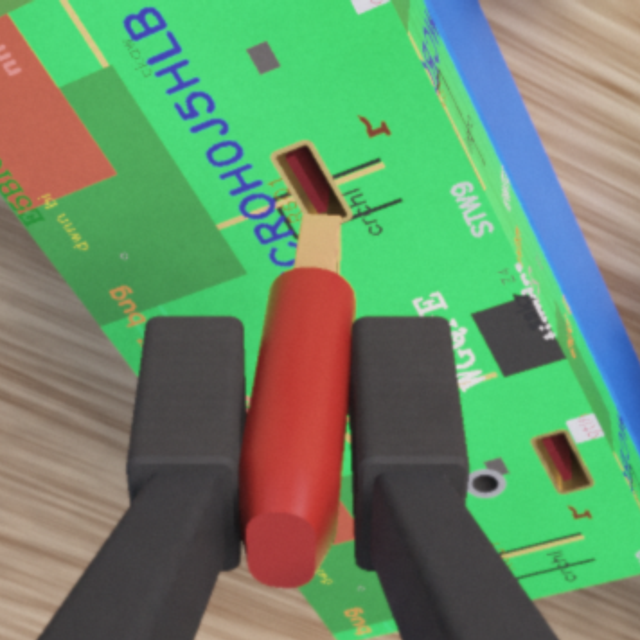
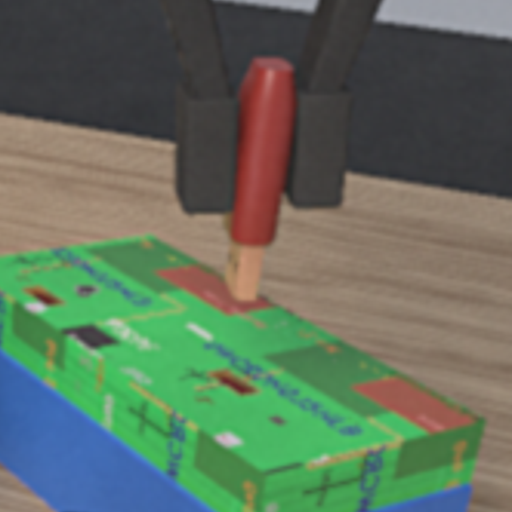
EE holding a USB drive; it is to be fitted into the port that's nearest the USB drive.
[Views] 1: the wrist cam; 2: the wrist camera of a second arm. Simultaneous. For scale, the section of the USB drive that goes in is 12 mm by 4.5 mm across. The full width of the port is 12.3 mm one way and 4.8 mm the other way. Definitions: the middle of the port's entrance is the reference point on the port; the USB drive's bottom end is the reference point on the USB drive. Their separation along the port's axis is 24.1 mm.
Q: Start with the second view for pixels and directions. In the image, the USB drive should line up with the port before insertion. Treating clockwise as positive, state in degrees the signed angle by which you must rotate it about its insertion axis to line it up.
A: -27°

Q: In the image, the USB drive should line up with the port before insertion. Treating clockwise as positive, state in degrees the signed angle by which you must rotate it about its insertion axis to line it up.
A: -27°

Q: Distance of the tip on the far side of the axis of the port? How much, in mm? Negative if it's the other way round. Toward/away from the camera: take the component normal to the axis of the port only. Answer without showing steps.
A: -7.3

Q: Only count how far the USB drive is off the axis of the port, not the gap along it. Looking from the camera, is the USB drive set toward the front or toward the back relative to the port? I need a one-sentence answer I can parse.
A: It is set toward the front.

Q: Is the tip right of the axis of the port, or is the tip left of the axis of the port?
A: left

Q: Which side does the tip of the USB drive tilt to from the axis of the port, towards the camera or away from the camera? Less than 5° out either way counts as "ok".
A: ok
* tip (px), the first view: x=321, y=256
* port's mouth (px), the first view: x=312, y=186
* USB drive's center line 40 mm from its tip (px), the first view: x=287, y=507
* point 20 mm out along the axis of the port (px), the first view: x=298, y=279
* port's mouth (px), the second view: x=233, y=382
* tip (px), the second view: x=240, y=290
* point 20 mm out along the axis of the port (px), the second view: x=245, y=297
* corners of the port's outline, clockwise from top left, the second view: x=208, y=373, x=225, y=370, x=259, y=391, x=241, y=395
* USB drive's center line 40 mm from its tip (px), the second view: x=268, y=93
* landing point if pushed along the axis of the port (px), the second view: x=225, y=395
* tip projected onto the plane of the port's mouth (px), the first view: x=336, y=143

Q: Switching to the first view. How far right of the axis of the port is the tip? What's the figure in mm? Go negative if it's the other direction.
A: 2.3

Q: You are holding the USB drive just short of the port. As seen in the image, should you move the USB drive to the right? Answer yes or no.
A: No
